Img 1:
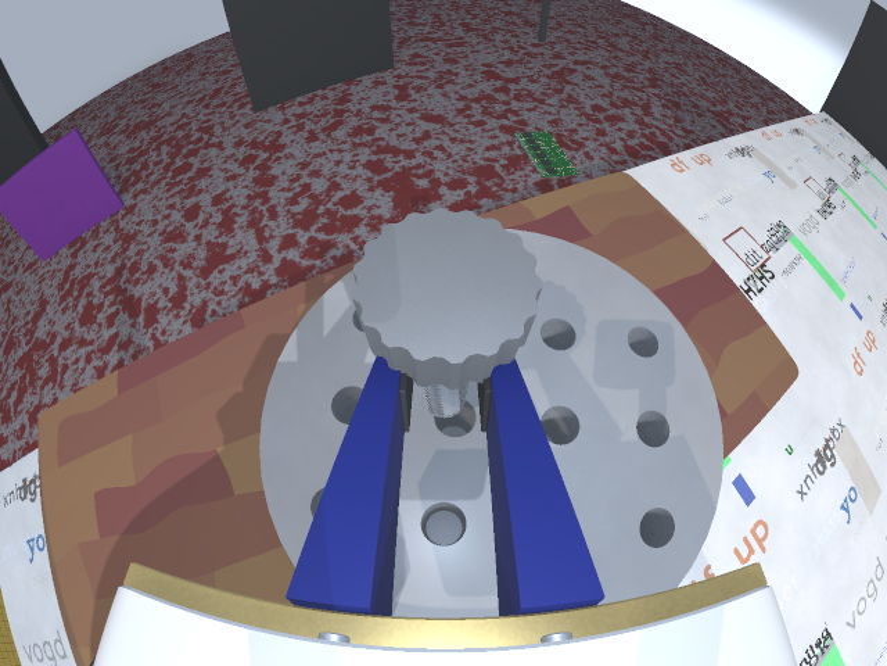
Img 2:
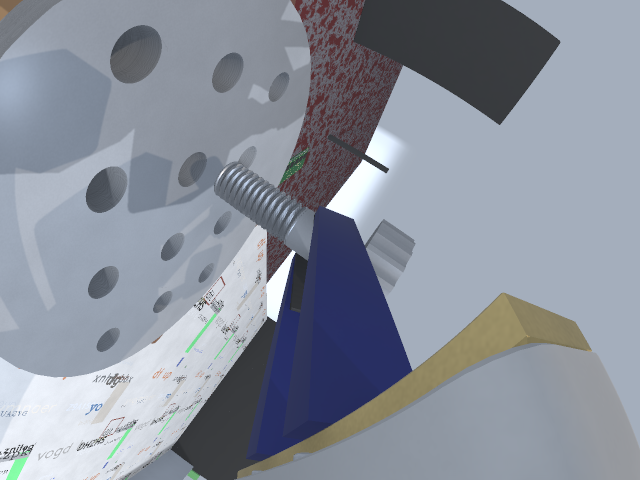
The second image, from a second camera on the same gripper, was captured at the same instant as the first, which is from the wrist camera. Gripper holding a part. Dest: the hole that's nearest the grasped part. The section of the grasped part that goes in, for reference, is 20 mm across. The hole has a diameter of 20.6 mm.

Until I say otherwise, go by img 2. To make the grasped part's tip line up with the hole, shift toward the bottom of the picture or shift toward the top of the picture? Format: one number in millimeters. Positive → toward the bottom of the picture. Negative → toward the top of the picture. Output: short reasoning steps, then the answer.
Tip at [227, 178], hole at [192, 169]
Gap along the axis ≈ 20.7 mm
Pushed straight in, it lands at [198, 159]
Its miss has a component of 12.0 px toward the top of the picture
Scale that way ≈ 1.94 px/mm
Offset = 12.0 / 1.94 = 6.2 mm
Final answer: 6.2
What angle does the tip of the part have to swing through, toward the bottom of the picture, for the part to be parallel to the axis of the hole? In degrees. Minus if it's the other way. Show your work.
Tip at [227, 178]
50 mm back along its center line: [310, 235]
If it were straight, that would be at [311, 233]
The difference has a component of 2.5 px toward the bottom of the picture
At about 2.26 px/mm, that's 2.5 / 2.26 = 1.1 mm
Its tail end leans asin(1.1 / 50) = 1° that way, so its tip points toward the top of the picture
Final answer: 1
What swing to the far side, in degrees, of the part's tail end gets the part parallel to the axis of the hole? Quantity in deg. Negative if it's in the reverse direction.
0
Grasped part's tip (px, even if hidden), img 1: [443, 397]
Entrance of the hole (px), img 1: [455, 417]
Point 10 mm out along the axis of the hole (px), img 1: [455, 410]
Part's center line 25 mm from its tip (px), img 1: [444, 375]
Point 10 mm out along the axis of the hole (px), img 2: [205, 178]
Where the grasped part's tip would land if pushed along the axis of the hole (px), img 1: [443, 412]
